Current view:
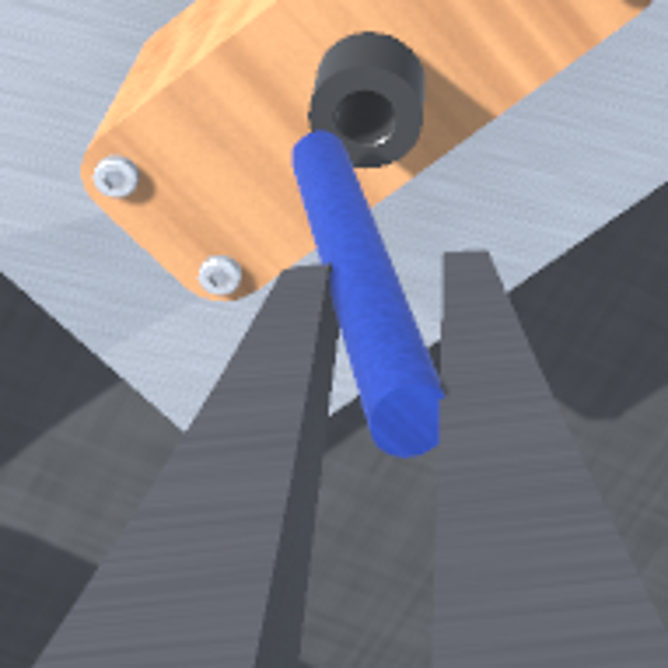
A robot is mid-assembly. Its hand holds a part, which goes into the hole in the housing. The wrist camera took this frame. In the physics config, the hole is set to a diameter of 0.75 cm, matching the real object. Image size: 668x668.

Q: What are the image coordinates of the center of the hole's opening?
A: (365, 118)
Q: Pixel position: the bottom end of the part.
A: (319, 157)
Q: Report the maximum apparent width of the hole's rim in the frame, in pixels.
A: 59 px
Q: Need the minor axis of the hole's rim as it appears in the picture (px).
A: 53 px
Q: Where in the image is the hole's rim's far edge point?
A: (361, 144)
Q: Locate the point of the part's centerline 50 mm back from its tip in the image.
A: (383, 343)
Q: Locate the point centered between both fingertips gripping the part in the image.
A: (391, 285)
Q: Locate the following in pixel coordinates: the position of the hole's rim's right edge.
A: (395, 122)
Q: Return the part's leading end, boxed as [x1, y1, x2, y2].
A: [291, 131, 346, 182]
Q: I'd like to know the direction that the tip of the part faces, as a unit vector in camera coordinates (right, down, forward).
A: [-0.30, -0.29, 0.91]
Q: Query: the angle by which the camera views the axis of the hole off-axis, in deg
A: 25°
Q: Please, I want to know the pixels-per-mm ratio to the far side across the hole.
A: 7.1
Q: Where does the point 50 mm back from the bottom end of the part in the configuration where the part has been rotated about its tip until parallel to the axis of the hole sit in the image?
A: (269, 402)
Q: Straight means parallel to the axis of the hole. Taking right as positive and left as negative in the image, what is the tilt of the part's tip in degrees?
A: -11°
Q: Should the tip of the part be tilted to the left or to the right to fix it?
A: The tip should be tilted to the right.
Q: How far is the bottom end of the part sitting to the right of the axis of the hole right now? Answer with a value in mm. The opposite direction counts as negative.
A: -5
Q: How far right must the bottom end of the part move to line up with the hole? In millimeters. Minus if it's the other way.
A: 5
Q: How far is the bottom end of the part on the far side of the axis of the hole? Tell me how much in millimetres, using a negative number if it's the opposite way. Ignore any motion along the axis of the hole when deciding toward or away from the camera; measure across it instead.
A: 4
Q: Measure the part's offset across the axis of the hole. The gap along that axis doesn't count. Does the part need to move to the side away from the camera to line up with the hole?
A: No
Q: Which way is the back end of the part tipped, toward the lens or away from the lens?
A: Toward the lens
